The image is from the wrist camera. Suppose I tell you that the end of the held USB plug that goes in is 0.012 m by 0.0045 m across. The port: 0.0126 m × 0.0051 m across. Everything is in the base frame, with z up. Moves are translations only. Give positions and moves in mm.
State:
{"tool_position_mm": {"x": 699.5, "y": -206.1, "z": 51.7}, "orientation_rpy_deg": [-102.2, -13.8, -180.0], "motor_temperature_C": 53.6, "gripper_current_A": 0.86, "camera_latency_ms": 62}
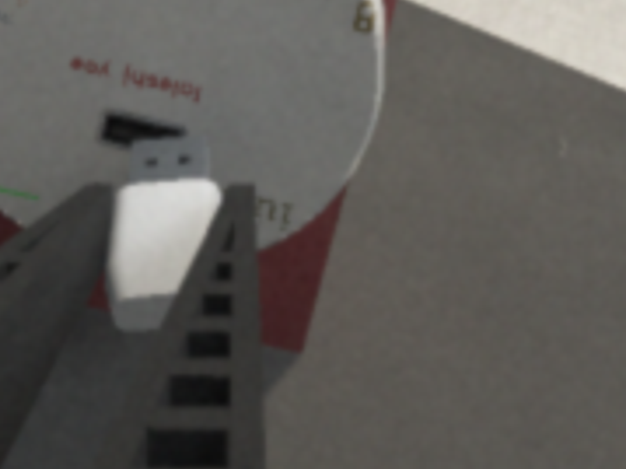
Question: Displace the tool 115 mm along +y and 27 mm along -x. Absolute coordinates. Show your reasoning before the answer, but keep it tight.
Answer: Now at {"x": 699.5, "y": -206.1, "z": 51.7}
Move by {"x": -27.0, "y": 115.0, "z": 0.0}
x: 699.5 - 27.0 = 672.5
y: -206.1 + 115.0 = -91.1
z: 51.7 + 0.0 = 51.7
=> {"x": 672.5, "y": -91.1, "z": 51.7}
